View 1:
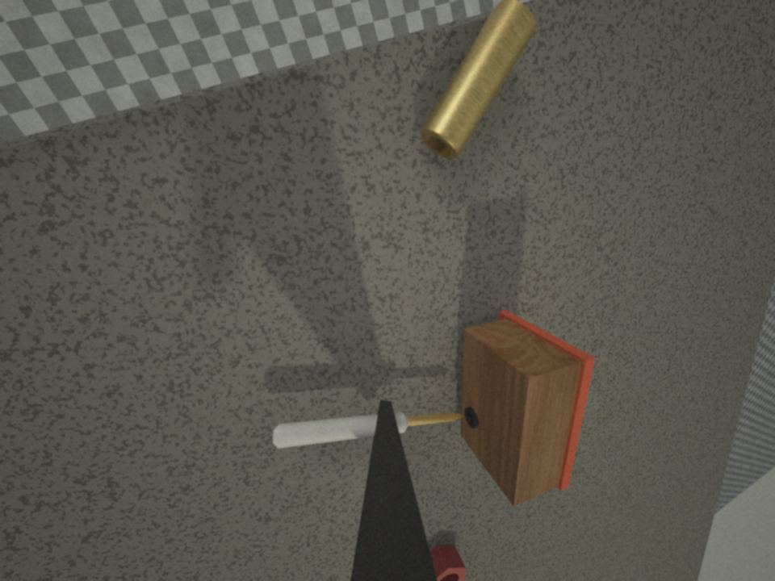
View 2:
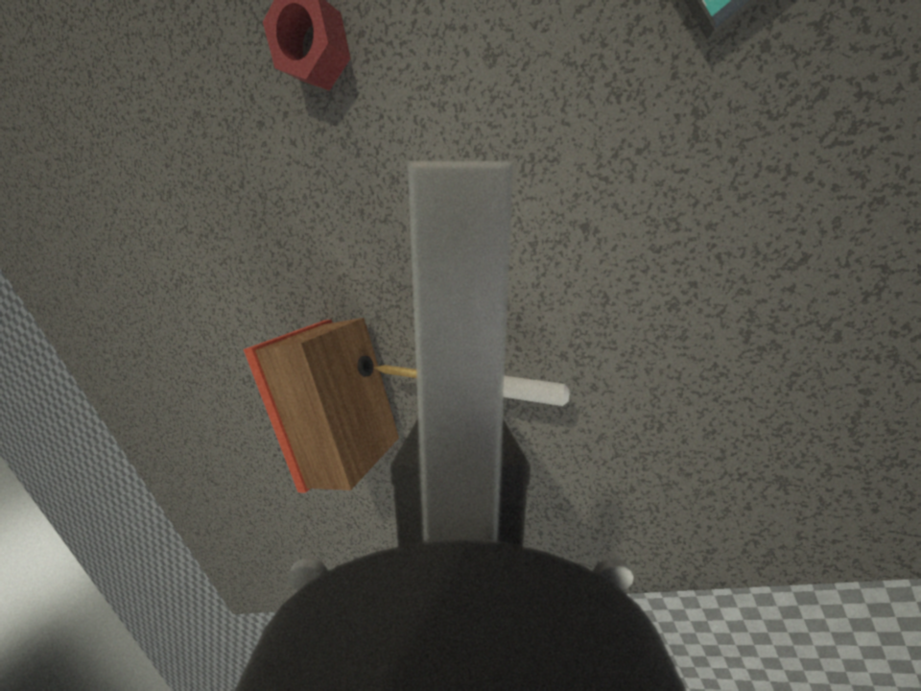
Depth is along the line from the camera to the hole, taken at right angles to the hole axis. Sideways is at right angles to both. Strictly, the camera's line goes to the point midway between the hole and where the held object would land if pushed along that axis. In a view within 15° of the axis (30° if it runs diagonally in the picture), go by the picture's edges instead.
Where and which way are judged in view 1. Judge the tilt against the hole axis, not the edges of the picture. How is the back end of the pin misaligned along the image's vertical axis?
Tilted up

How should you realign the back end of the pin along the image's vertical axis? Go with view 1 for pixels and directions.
Tilt it down

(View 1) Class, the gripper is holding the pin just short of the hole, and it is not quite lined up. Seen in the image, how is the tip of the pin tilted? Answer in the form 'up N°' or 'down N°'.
down 9.0°

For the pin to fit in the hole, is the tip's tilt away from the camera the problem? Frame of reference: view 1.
Yes

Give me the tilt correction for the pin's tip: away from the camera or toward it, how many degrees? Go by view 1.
Toward the camera, 9.8°

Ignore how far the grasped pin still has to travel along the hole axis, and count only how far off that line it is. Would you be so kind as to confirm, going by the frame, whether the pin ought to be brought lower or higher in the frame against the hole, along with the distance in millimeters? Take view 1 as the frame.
Lower, 2.1 mm

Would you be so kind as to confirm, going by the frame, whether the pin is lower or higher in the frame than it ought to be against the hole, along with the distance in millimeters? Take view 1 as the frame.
Higher, 2.1 mm

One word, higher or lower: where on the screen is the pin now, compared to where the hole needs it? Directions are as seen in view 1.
higher
